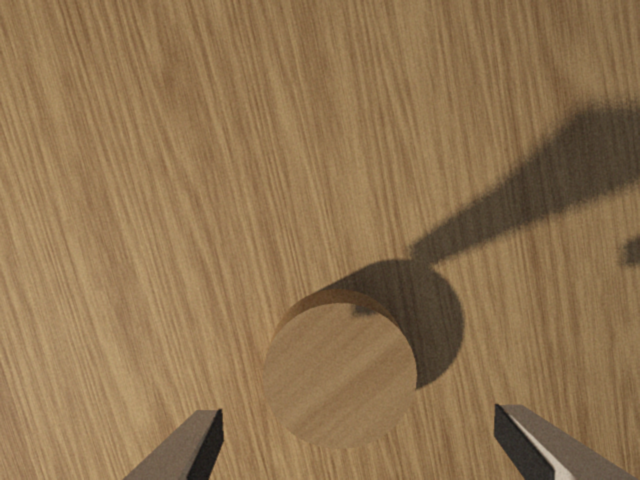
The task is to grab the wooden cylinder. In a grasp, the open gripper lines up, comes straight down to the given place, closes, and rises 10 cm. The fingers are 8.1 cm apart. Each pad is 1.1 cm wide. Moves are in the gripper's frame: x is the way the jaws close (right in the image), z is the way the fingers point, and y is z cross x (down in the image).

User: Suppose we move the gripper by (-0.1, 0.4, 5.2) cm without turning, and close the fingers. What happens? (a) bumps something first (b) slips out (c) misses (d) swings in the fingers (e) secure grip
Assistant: e
